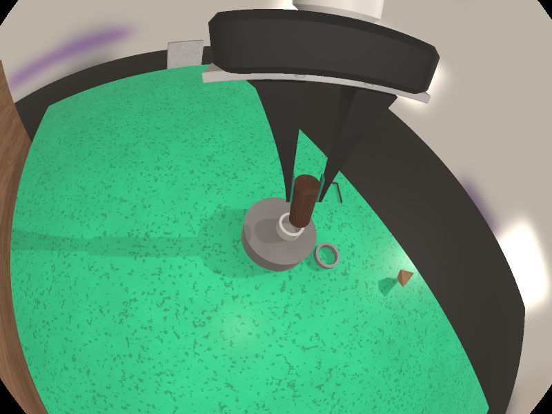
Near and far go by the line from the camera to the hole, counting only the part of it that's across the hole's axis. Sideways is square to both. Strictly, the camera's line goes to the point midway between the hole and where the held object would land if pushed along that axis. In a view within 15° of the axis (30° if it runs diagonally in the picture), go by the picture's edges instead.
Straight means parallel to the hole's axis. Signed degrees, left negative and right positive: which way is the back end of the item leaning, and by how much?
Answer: -12.0°
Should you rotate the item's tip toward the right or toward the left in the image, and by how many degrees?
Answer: Toward the left, 12.0°
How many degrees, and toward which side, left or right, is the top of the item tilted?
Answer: 12.0 degrees, left
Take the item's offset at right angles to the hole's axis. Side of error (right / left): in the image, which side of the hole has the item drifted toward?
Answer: Right
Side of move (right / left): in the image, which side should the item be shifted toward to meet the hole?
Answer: Left
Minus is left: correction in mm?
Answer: -3.4 mm
